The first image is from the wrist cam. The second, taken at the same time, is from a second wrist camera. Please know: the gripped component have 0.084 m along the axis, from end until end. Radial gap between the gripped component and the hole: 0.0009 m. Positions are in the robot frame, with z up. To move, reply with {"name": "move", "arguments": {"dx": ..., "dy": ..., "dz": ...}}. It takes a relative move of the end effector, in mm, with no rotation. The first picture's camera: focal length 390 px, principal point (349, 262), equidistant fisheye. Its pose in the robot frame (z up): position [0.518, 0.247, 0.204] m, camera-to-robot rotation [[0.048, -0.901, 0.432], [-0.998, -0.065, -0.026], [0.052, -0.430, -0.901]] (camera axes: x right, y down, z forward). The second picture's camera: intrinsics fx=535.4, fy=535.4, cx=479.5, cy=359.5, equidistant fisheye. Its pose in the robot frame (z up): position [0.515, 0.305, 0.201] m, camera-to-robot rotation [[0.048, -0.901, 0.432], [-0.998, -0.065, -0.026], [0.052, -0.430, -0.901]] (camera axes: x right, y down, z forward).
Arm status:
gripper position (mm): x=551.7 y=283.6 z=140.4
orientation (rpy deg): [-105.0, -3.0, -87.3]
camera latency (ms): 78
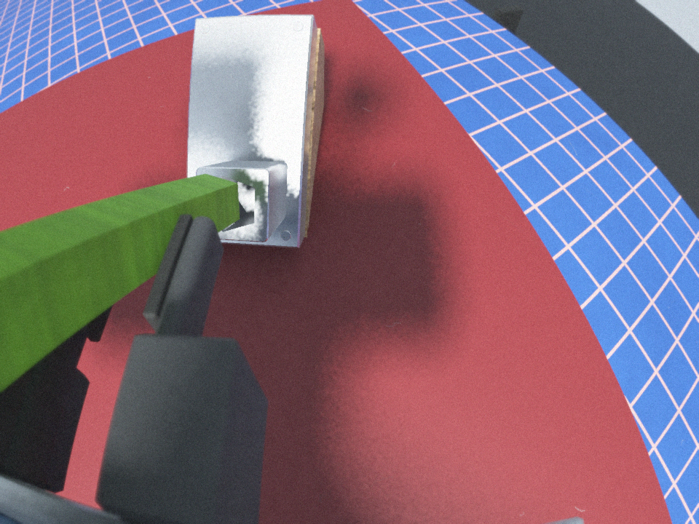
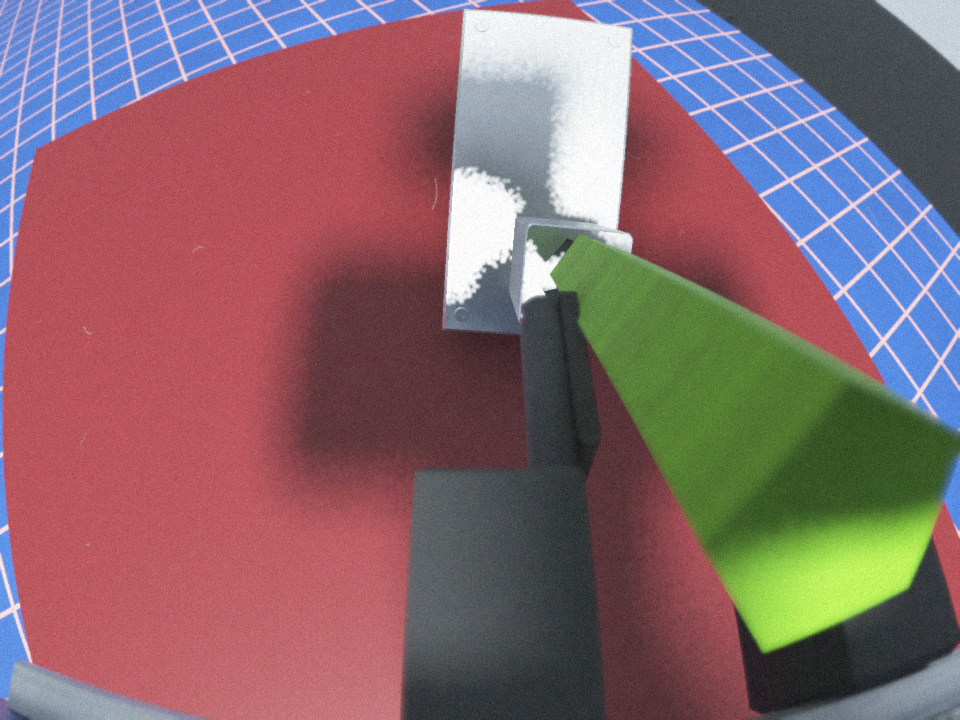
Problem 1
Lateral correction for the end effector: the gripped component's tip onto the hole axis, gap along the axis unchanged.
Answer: {"name": "move", "arguments": {"dx": -2.4, "dy": 0.0, "dz": -2.2}}
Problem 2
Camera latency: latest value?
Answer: 78 ms
